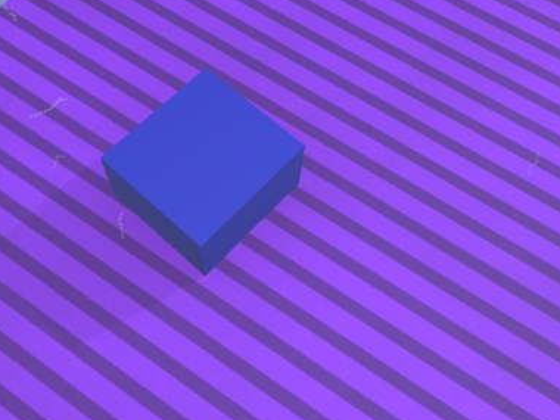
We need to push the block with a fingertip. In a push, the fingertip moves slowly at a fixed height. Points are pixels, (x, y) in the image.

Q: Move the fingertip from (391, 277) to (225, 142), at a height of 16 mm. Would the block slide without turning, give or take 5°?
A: No.
